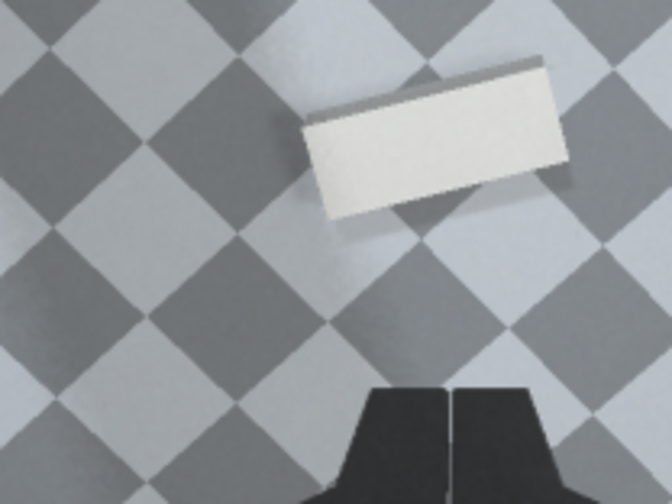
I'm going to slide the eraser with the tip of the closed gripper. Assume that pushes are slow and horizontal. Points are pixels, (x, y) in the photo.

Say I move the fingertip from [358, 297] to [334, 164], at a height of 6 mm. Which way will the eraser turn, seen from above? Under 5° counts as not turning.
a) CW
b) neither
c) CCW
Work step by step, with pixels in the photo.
In the photo, it goes mostly up.
The center of mass is at [436, 136].
The push's line passes left of the center of mass.
Pushing up, left of the center of mass, turns it clockwise.
Answer: a
